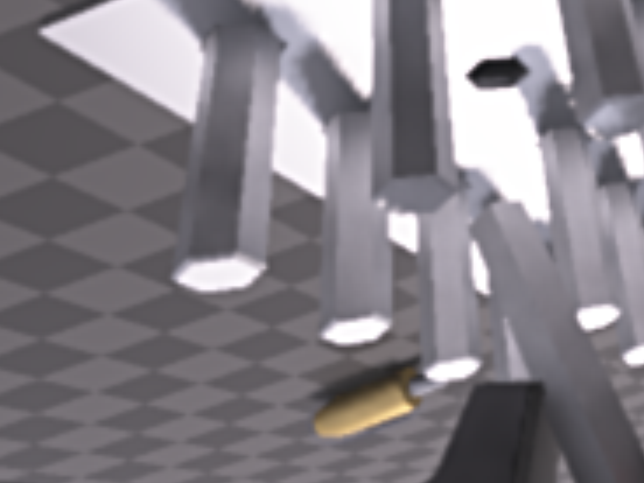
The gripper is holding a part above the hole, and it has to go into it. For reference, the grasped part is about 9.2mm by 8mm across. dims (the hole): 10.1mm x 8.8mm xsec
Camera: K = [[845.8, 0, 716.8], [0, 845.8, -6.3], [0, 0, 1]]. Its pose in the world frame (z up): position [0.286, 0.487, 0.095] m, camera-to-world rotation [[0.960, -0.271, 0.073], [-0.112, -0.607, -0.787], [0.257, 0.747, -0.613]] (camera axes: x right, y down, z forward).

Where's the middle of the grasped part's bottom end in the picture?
[498, 218]

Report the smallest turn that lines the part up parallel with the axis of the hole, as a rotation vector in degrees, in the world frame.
[4, -16, 0]

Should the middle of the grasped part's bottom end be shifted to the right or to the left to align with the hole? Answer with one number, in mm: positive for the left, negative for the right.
-2

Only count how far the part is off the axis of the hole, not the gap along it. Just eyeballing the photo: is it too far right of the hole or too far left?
It's too far left.

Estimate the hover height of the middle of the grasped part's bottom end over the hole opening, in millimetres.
25

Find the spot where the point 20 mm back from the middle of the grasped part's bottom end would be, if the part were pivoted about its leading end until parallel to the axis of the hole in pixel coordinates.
[514, 366]

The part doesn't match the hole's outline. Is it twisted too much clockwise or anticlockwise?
clockwise

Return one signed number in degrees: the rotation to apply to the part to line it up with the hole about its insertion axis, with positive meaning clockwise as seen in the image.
-13

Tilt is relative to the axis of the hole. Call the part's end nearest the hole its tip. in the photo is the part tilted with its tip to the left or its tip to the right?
left

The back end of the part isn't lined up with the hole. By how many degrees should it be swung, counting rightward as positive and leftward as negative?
-15°

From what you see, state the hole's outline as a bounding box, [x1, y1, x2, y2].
[465, 56, 527, 91]

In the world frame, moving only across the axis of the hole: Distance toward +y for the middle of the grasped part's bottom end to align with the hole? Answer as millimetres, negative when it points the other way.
-2

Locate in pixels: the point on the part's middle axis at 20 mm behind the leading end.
[554, 342]

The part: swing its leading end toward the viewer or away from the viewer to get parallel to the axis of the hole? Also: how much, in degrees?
8° toward

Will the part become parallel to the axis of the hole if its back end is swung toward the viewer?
no

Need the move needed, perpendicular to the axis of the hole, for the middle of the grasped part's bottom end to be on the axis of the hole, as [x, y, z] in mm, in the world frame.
[1.7, -1.7, 0.0]

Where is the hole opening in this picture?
[496, 74]

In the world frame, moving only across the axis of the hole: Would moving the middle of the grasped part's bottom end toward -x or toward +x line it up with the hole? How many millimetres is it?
2 mm +x

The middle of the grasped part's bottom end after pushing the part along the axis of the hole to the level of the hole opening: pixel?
[482, 71]

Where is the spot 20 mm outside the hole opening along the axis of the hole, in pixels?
[510, 187]
